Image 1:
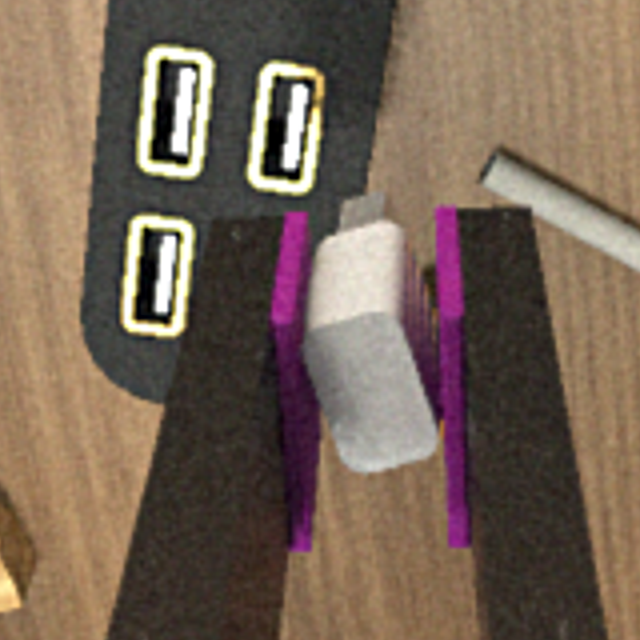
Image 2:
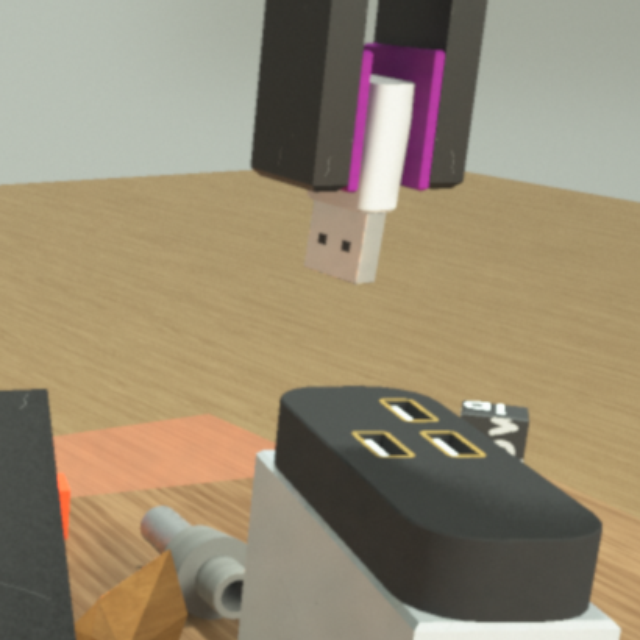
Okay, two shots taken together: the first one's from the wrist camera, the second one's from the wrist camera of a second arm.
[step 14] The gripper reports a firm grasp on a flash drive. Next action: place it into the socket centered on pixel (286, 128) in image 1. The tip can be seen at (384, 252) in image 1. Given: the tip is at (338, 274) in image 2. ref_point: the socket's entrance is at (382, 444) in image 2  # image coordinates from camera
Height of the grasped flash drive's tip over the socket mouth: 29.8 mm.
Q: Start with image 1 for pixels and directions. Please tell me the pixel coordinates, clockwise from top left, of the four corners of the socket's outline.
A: (271, 71), (317, 78), (302, 184), (257, 178)
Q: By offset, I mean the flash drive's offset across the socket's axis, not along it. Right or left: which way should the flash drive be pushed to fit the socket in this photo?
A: It should be pushed to the left.
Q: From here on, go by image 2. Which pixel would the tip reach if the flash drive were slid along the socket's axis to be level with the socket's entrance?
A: (319, 444)
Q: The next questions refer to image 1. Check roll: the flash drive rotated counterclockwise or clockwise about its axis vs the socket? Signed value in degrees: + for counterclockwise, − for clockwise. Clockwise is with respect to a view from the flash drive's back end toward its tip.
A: 27
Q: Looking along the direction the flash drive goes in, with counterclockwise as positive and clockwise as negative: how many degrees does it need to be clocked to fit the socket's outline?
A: -27°
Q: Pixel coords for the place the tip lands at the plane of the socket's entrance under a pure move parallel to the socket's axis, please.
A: (386, 144)
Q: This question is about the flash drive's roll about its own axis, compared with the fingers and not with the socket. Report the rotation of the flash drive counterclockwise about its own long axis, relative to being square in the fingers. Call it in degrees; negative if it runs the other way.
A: 15
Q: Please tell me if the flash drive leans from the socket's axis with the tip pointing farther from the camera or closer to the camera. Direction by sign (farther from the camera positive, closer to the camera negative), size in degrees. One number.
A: 3
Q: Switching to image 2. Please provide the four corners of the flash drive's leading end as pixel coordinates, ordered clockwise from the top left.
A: (302, 267), (322, 265), (375, 282), (355, 285)
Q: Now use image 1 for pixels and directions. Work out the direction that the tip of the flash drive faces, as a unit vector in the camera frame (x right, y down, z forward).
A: [0.07, -0.36, 0.93]
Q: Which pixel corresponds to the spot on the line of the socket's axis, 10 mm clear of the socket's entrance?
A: (281, 160)
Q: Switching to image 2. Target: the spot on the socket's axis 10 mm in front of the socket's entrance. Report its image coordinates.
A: (389, 388)
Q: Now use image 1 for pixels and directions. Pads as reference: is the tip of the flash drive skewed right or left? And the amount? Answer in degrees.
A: 1° right
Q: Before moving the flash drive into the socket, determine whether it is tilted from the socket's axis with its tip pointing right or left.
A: Right
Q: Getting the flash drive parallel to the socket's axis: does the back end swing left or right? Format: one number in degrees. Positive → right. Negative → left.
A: 2
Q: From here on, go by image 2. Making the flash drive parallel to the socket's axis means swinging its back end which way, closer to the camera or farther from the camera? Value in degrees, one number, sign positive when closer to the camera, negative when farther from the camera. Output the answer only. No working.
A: -2
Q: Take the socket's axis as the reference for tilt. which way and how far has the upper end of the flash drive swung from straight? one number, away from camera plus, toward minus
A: -2°
